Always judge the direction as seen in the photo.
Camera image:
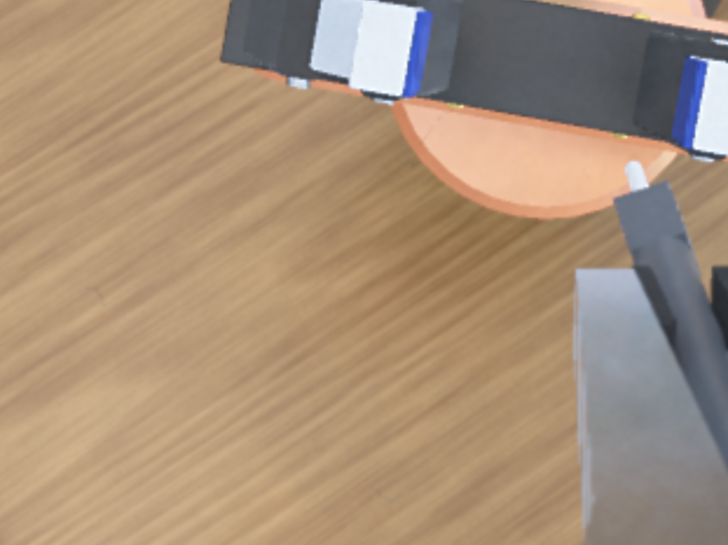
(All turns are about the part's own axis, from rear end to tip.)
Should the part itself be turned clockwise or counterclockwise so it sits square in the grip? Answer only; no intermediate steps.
clockwise

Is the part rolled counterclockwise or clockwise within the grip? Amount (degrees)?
counterclockwise, 20°
